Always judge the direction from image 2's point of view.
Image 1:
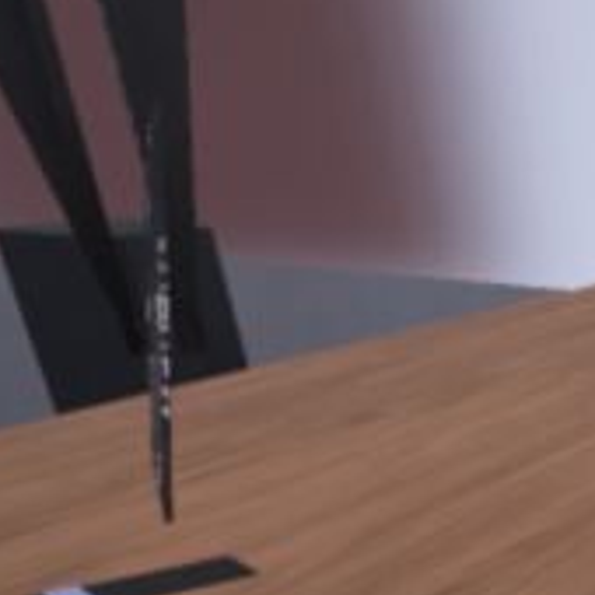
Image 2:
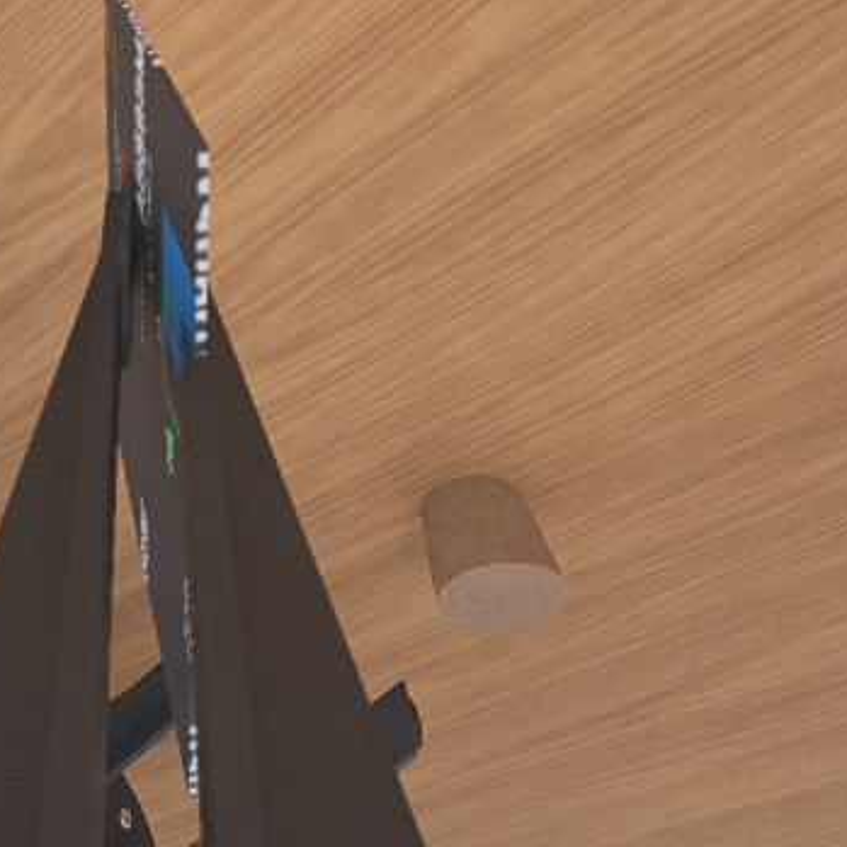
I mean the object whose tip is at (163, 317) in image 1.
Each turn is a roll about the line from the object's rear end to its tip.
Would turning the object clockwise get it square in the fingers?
Yes
